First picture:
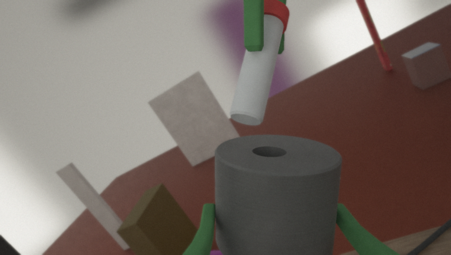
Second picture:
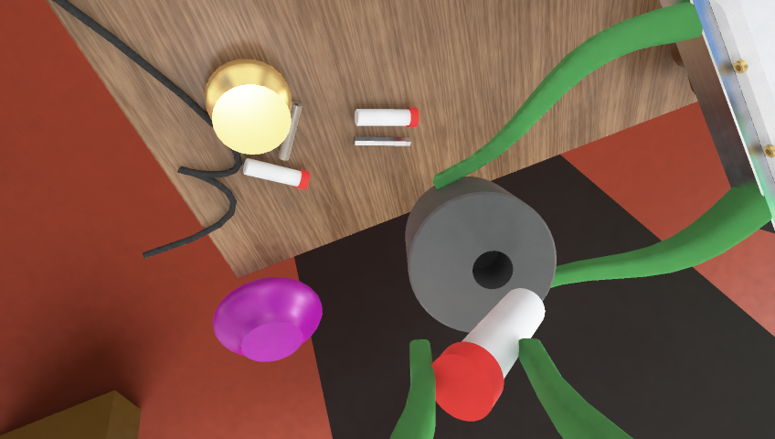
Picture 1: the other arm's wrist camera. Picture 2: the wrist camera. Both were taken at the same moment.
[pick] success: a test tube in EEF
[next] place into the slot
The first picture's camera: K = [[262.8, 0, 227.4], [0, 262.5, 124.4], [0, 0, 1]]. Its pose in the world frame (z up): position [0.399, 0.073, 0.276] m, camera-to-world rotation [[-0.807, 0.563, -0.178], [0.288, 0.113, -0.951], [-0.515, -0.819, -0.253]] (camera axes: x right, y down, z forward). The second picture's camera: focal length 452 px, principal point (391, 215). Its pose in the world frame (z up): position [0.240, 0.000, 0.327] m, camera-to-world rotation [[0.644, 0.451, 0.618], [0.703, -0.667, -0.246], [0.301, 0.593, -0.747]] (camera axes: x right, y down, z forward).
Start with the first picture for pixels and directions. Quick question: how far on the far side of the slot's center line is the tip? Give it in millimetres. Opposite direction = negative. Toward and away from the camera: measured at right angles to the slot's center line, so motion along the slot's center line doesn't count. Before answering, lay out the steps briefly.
The first picture: tip at (245, 119), slot at (269, 151)
The second picture: tip at (524, 307), slot at (492, 270)
Let g be the gap along the axis, d the offset away from the first picture's camera, and s the offset to the right in the first picture
s ≈ -10.0 mm
In the first picture it looks 12.1 mm out along the axis: 0.95 g + 0.31 d + 0.01 s = 12.1
In the second picture it looks 2.1 mm across the axis (right is positive): -0.98 d + 0.2 s = 2.1
Solving: g = 14.2 mm, d = -4.2 mm
Answer: -4.2

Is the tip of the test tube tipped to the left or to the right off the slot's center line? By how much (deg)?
11° left

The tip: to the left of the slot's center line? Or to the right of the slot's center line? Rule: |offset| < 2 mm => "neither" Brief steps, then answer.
Tip at (245, 119), slot at (269, 151)
Gap along the axis ≈ 14.2 mm
Pushed straight in, it lands at (244, 153)
Its miss has a component of 24.3 px to the left
Scale that way ≈ 2.42 px/mm
Offset = 24.3 / 2.42 = 10.0 mm
Answer: left

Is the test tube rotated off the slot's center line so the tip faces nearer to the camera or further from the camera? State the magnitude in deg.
30° nearer
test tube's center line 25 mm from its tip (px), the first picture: (258, 65)
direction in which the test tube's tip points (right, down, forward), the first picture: [-0.24, 0.93, -0.27]
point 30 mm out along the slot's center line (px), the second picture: (514, 304)
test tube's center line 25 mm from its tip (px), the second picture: (498, 338)
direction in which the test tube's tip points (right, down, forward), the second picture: [0.53, -0.19, 0.83]
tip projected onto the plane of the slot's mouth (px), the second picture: (513, 290)
